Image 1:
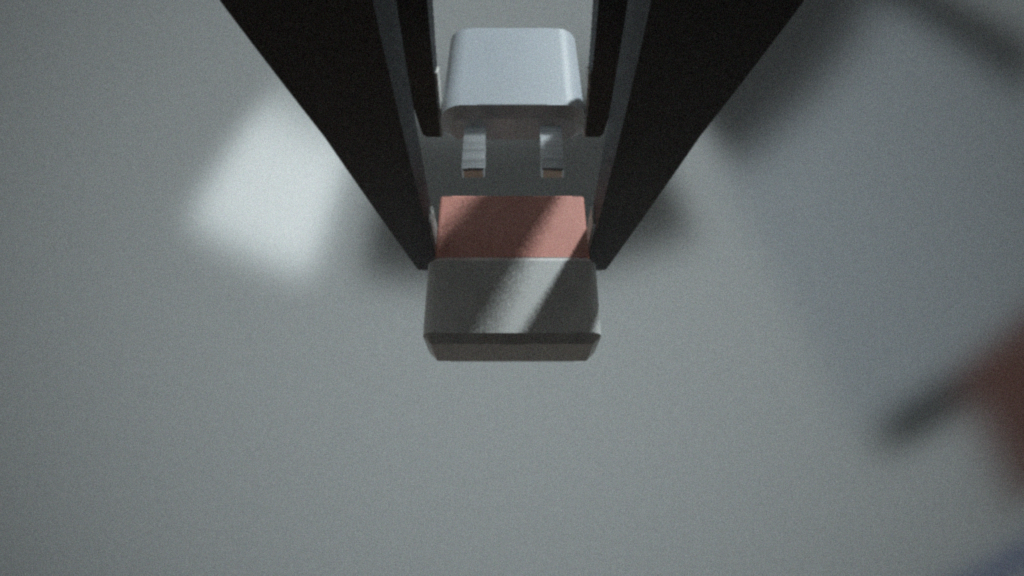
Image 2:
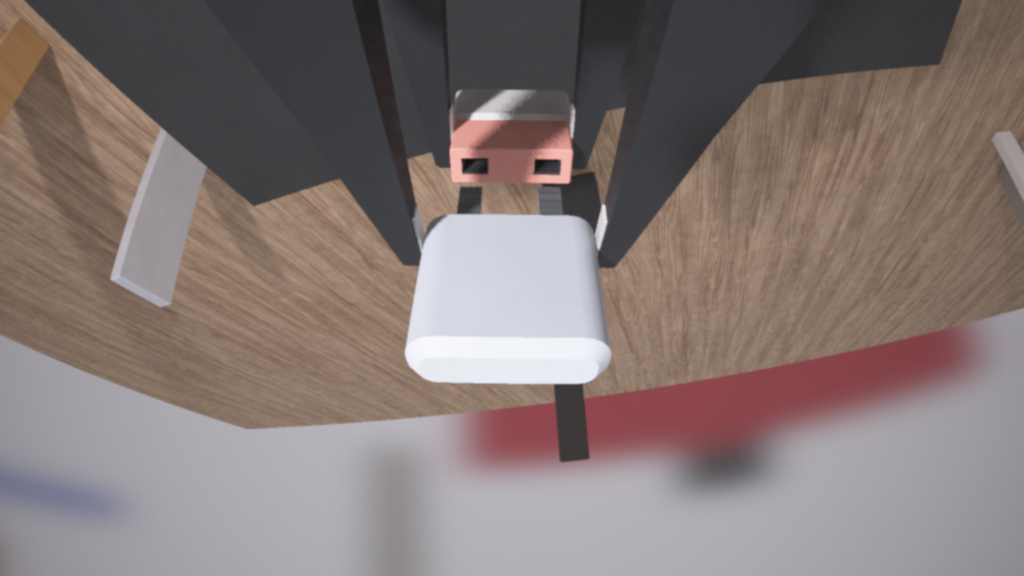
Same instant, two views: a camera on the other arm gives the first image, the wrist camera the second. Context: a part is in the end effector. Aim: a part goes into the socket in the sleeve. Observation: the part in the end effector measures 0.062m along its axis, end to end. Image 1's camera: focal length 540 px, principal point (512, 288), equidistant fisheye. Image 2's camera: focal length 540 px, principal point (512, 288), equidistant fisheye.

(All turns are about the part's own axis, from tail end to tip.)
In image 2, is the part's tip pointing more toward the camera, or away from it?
away
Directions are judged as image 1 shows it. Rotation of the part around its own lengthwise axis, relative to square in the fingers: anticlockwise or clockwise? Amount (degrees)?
0°
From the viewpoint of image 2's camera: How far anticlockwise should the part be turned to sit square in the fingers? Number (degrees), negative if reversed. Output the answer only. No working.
0
